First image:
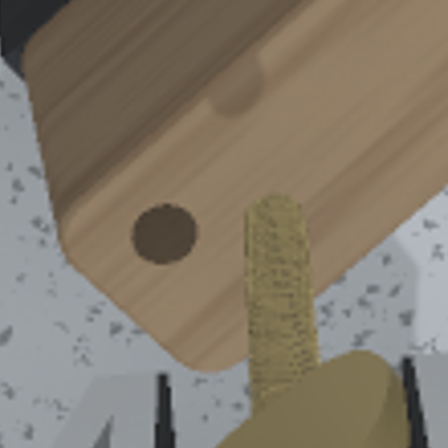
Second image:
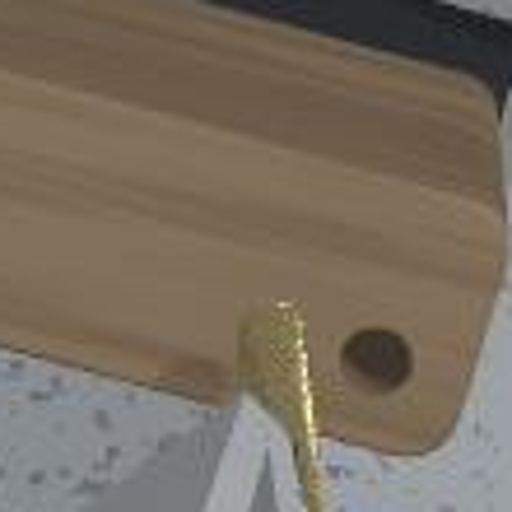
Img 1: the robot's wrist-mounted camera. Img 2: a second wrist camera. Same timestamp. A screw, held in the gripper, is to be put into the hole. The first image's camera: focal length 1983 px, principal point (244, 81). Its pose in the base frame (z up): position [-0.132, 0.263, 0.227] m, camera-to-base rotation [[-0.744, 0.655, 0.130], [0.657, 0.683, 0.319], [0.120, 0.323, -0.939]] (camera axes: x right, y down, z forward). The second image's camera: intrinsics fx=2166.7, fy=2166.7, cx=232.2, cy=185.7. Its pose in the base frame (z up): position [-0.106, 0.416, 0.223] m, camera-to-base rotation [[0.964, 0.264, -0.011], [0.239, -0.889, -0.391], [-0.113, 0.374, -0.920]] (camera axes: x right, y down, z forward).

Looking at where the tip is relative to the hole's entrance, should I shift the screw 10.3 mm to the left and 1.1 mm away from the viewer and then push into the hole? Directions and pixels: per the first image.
Not yet. Tilt the screw's rear end 9° to the right, pivoting on its tip. Then make that move, and push it straight in.
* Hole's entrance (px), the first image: (164, 234)
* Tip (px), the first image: (274, 220)
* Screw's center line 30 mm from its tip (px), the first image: (286, 397)
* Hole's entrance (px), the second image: (375, 361)
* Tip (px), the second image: (271, 329)
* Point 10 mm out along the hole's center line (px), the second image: (372, 405)
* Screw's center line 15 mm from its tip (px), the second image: (277, 417)
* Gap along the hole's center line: 7.0 mm
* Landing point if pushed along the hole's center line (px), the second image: (276, 301)
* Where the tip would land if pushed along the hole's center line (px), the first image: (261, 188)
